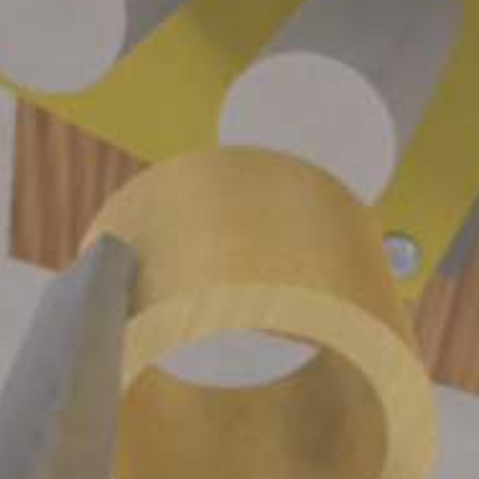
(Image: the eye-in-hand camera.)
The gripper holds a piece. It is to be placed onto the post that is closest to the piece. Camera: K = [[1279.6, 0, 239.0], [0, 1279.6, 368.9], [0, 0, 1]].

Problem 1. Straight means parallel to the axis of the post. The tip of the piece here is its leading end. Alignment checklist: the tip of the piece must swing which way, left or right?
right

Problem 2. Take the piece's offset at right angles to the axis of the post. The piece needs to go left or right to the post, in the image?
Left

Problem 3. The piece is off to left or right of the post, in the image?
Right

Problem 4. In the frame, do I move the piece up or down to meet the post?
up

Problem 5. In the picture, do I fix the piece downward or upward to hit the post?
Fix it upward in the picture.
